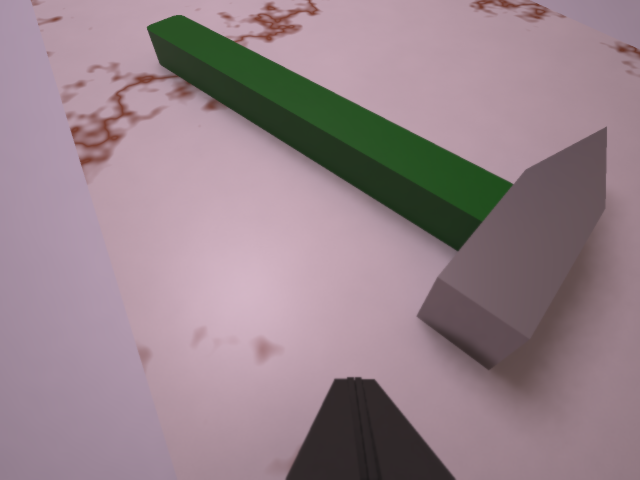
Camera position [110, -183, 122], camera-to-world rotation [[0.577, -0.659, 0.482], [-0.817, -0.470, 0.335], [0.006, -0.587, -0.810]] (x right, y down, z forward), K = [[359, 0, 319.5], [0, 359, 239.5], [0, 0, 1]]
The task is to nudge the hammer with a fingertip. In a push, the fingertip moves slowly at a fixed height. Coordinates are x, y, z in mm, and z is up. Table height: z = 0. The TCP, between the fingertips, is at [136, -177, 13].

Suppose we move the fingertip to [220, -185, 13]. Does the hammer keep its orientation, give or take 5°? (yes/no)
yes

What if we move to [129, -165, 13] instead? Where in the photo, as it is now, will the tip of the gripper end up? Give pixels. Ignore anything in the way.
[306, 388]

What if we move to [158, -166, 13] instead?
[361, 316]
